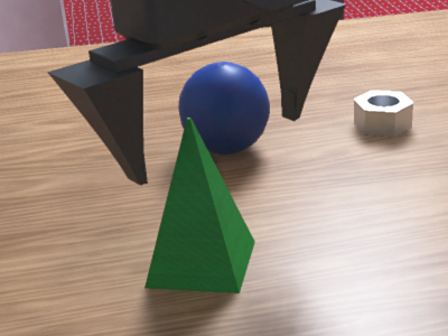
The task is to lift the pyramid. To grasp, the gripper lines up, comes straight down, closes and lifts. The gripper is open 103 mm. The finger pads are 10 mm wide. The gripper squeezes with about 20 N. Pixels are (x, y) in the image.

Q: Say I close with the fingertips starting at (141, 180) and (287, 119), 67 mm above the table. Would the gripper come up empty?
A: No
